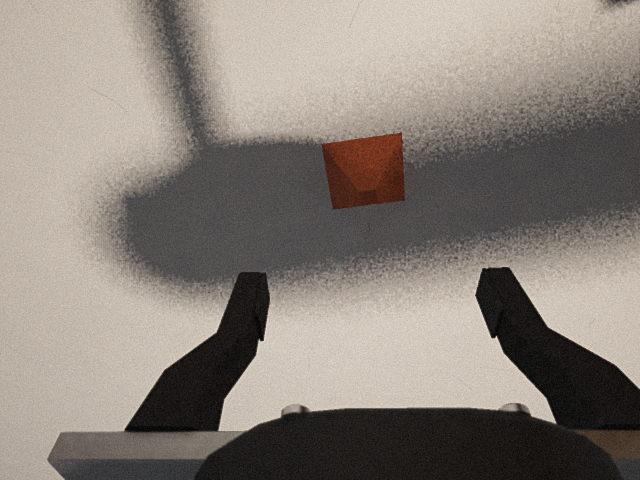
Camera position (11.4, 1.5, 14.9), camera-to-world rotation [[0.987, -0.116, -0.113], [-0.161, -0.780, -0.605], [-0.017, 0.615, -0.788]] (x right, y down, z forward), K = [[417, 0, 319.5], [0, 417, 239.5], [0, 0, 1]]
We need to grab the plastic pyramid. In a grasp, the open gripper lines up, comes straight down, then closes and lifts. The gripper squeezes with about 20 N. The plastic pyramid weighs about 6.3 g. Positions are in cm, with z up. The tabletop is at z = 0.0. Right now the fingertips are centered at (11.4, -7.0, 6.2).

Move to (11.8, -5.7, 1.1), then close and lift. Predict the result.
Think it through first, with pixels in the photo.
Open fingertips: (286, 160) and (452, 155)
Their height above the table: 1.1 cm
Way in: clear.
The fingers overlap it by 0.1 cm from their tips.
They meet a corner or a slope.
That's too steep for friction to hold.
Answer: It slips out as the fingers close.
